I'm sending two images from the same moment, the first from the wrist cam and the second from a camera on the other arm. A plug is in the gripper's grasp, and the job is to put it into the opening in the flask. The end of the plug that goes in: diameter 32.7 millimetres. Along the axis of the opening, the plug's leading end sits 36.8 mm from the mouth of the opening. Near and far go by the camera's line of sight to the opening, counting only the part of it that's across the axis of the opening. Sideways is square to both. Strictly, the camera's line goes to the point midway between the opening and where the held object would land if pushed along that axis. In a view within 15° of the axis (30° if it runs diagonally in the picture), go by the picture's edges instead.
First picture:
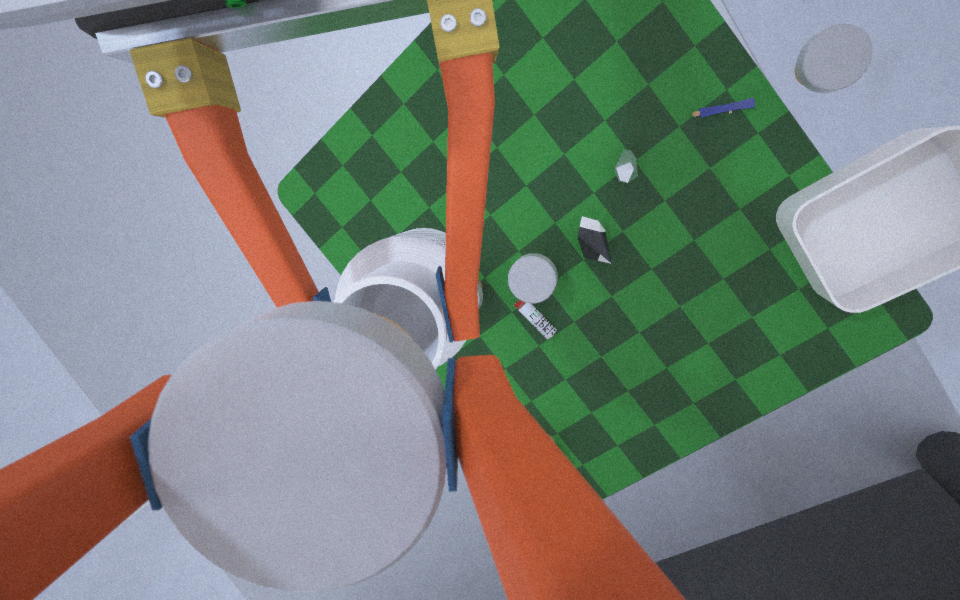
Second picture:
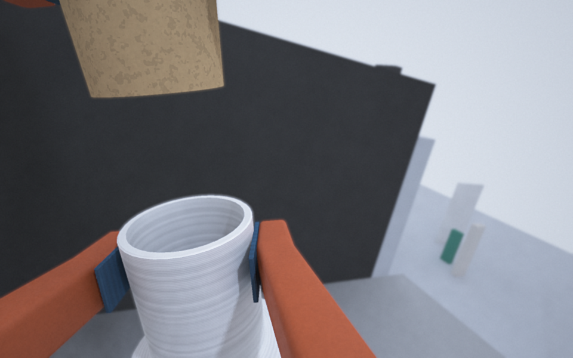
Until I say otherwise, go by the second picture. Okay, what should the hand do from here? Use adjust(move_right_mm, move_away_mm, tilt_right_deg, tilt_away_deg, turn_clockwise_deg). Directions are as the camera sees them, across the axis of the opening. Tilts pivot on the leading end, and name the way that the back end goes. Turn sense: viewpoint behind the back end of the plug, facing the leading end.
adjust(0.1, 0.1, 0, 0, 0)
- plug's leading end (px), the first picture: [359, 374]
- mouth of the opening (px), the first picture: [384, 337]
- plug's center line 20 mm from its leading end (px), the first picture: [337, 405]
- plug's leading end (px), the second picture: [161, 90]
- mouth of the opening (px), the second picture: [187, 220]
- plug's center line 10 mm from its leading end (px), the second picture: [153, 46]
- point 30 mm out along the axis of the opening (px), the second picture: [167, 117]
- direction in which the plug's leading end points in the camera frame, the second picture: [0.06, 0.93, 0.36]
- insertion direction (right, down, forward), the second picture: [0.06, 0.93, 0.36]
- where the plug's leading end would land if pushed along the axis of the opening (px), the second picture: [187, 220]
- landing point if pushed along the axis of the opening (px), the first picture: [384, 336]
